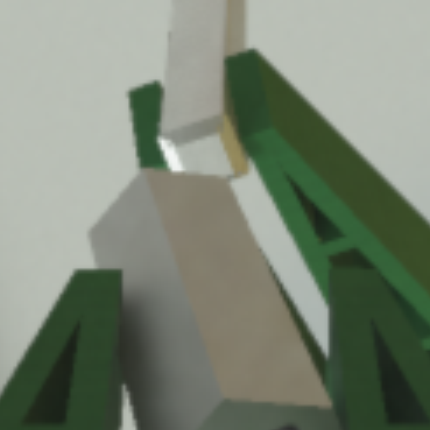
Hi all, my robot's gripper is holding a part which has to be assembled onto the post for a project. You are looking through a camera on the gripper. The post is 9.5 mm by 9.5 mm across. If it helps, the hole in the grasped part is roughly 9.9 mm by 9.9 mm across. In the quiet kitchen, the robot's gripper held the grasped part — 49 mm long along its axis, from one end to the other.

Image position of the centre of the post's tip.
x=203, y=160
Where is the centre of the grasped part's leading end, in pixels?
x=171, y=239
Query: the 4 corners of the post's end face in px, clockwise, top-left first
x=164, y=144, x=221, y=125, x=242, y=177, x=186, y=195
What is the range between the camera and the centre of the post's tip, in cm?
22.5 cm
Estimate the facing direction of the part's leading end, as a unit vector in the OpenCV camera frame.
[-0.18, -0.24, 0.96]
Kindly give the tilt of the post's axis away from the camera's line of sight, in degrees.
26.7
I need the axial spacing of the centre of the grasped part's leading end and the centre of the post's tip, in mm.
29.7
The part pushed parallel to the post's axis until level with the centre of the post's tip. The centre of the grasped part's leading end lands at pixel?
x=179, y=124
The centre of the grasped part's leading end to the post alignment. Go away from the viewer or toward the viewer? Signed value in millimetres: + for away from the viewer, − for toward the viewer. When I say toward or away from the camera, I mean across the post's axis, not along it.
5.0
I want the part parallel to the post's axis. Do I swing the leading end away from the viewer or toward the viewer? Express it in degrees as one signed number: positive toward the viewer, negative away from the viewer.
4.4
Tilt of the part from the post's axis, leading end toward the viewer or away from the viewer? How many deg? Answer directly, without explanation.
4.4 degrees away
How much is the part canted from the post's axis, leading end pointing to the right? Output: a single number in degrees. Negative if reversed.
-10.6
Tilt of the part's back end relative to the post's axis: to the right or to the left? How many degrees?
10.6 degrees right
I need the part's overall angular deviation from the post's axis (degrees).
11.4
